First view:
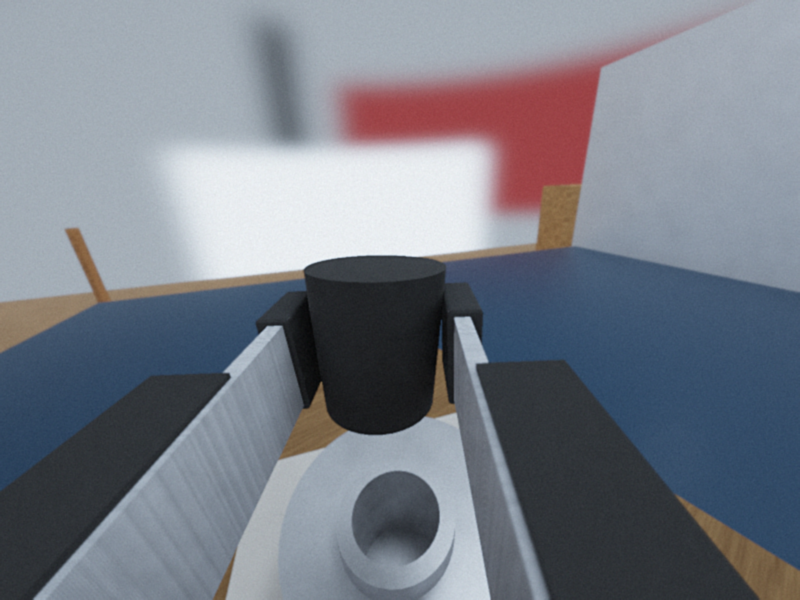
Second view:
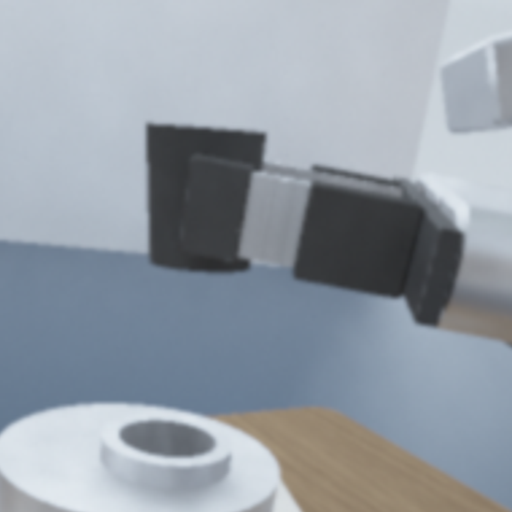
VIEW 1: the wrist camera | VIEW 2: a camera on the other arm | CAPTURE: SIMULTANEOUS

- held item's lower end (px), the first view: [380, 394]
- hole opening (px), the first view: [395, 511]
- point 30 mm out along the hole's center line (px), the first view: [391, 455]
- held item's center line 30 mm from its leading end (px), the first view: [377, 299]
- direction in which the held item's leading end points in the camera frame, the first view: [0.00, 0.96, 0.29]
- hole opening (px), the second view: [167, 437]
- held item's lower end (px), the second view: [199, 265]
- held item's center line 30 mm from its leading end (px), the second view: [204, 162]
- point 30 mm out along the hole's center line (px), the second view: [176, 354]
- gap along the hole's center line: 0.0599 m
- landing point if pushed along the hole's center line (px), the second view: [180, 441]
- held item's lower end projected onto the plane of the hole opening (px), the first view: [391, 524]
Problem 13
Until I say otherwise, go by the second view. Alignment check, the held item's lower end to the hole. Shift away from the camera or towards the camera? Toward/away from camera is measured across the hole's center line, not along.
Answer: away
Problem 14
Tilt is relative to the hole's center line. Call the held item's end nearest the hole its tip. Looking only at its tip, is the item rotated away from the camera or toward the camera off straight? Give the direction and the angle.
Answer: Toward the camera, 3°
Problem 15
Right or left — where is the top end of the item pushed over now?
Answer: It is pushed over to the left.
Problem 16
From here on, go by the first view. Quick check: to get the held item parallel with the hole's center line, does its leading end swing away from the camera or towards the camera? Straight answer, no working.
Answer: away
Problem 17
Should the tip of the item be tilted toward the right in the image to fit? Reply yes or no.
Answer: yes
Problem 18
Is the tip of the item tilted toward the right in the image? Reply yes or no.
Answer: no
